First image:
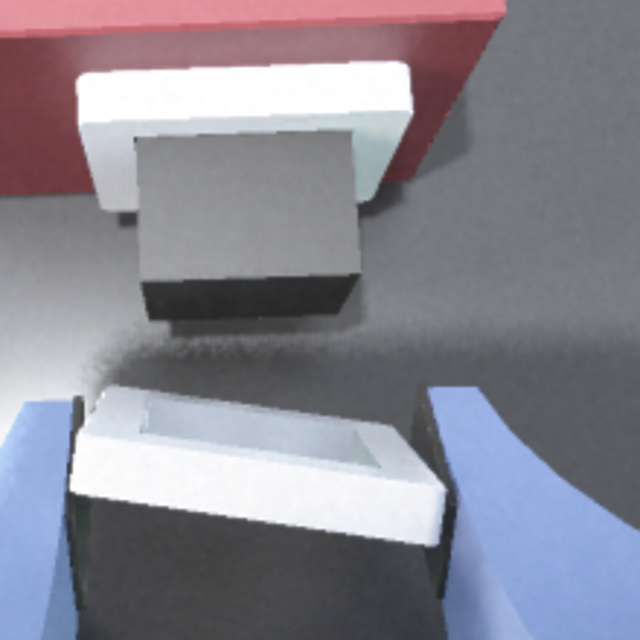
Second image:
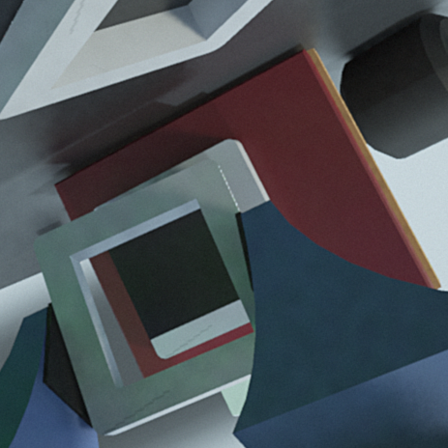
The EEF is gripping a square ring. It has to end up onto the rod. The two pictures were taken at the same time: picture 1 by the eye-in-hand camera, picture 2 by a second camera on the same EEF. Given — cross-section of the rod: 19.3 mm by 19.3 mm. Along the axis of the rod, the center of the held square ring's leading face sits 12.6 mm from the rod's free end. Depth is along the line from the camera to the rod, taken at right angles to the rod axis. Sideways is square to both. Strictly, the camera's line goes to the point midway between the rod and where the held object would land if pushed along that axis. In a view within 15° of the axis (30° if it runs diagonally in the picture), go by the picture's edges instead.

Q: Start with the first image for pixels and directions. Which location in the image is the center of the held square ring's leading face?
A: [255, 429]
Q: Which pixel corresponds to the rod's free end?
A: [246, 299]
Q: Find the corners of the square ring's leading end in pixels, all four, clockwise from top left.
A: [106, 383], [394, 425], [450, 489], [76, 434]
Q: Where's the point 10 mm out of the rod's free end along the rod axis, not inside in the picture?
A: [251, 405]
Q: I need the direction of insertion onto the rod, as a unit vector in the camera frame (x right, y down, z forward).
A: [-0.03, -0.97, 0.25]
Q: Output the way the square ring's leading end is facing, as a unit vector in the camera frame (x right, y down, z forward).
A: [0.14, -0.99, -0.02]
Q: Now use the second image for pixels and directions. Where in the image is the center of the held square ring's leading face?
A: [165, 297]
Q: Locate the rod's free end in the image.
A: [175, 259]
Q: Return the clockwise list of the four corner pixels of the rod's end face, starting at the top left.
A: [98, 229], [202, 176], [259, 291], [149, 340]
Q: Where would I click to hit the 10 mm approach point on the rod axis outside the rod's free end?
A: [157, 267]
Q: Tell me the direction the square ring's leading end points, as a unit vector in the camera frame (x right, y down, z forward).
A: [0.29, 0.32, 0.90]
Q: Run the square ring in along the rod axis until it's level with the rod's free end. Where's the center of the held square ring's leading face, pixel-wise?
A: [187, 284]
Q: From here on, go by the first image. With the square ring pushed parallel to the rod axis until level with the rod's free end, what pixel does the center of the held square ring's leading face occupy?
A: [248, 290]
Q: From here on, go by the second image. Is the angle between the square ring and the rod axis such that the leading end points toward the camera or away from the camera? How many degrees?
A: Away, 11°
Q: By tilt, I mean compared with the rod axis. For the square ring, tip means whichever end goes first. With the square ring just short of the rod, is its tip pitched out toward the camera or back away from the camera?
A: Back away from the camera
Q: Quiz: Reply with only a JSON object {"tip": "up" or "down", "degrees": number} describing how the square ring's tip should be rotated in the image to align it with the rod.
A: {"tip": "up", "degrees": 15}
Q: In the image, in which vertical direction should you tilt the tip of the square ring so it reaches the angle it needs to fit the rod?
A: Up
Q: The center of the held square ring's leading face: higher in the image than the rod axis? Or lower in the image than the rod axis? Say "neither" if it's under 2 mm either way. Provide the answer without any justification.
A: Lower
